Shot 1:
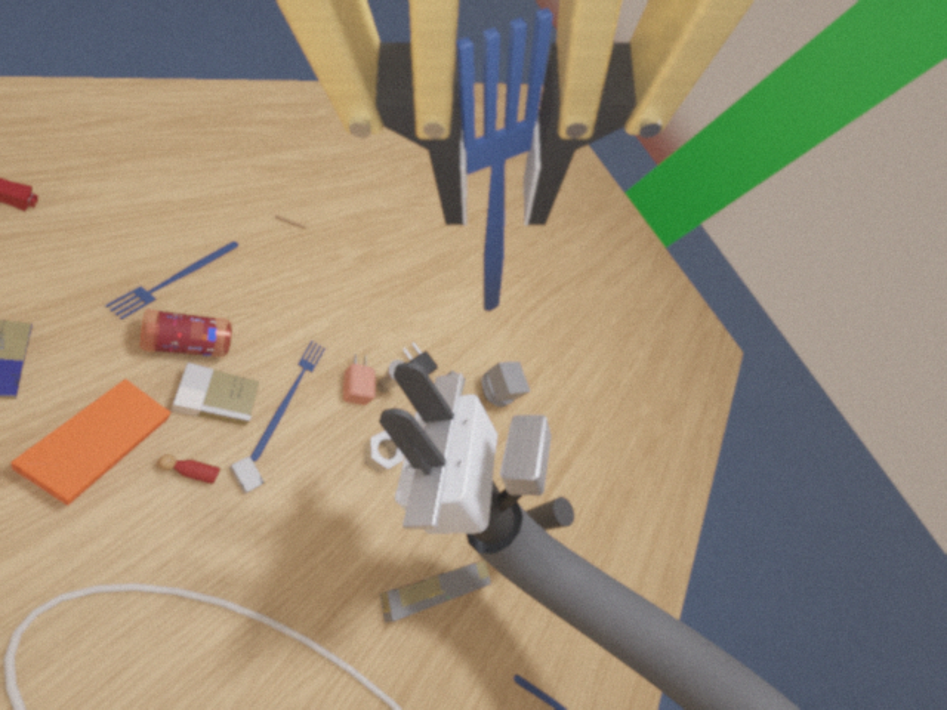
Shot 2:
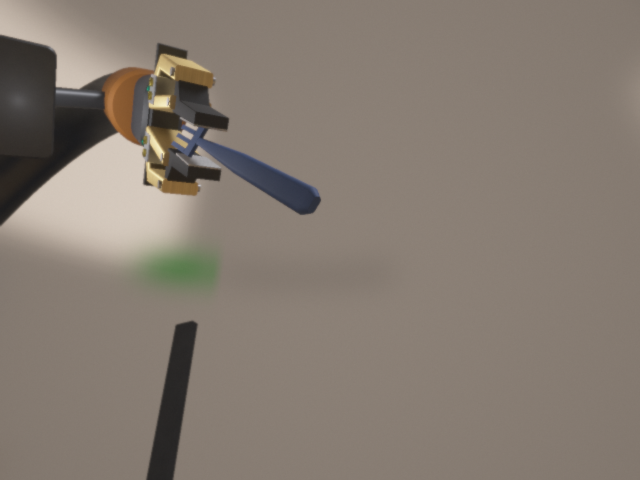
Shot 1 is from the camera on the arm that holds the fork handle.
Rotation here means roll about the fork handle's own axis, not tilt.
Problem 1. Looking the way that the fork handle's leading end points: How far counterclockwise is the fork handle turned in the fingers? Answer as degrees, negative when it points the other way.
24
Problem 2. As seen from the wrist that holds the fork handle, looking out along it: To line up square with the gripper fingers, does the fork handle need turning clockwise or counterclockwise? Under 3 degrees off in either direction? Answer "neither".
clockwise
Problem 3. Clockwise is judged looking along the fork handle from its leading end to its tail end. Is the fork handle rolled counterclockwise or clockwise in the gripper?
clockwise
